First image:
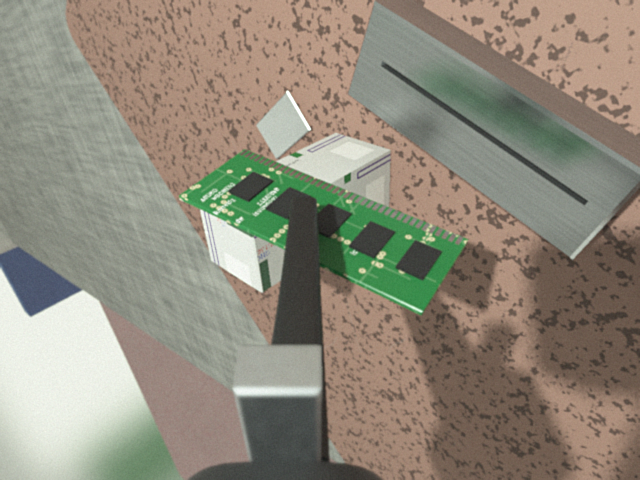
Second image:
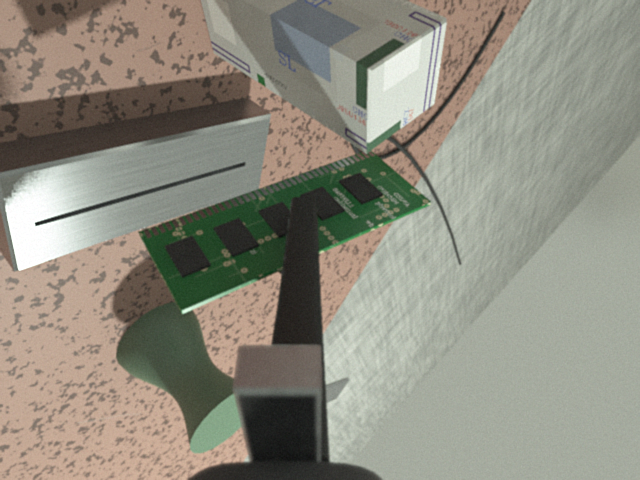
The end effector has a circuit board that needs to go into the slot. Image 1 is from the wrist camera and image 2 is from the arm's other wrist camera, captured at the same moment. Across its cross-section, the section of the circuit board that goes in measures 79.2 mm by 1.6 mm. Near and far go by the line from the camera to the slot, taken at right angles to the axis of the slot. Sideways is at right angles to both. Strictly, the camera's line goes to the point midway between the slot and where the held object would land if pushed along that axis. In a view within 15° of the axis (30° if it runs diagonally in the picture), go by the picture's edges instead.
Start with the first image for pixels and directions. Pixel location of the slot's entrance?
[475, 127]

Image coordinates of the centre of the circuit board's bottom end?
[346, 191]

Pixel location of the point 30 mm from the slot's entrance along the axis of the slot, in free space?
[420, 160]

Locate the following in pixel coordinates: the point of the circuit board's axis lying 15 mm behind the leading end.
[320, 217]

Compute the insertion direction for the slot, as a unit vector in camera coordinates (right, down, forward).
[0.69, -0.44, 0.58]

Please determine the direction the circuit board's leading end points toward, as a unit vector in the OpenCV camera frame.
[0.54, -0.56, 0.63]

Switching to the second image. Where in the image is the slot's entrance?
[155, 189]

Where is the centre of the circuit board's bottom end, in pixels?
[265, 187]

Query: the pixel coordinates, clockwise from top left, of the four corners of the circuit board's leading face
[144, 229], [365, 150], [364, 154], [145, 233]

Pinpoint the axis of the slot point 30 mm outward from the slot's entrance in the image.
[205, 237]

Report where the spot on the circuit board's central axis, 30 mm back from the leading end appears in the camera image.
[317, 248]

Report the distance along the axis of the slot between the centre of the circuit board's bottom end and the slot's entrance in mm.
38.2 mm

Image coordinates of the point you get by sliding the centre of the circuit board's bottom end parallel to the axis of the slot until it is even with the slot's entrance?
[194, 130]

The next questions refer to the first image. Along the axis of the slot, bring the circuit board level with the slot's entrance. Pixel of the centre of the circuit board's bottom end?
[417, 149]

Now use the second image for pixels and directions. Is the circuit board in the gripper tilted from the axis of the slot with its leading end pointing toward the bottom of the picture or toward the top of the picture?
Up

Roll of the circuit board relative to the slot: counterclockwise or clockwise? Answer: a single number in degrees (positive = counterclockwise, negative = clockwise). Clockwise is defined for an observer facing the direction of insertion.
12

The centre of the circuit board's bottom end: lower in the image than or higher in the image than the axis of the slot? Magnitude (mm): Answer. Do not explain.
Higher, 24.2 mm

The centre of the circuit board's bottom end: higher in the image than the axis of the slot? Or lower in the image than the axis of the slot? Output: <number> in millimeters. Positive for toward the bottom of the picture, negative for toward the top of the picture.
-24.2

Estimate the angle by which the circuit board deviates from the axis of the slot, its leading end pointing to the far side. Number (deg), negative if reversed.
8

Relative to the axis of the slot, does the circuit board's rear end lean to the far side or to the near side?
Near side

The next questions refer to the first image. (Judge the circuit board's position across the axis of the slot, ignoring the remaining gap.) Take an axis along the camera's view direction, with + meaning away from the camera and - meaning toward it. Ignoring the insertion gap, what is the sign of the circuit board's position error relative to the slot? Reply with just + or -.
+

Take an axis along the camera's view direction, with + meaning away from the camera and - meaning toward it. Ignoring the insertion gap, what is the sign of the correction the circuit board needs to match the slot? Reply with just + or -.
-
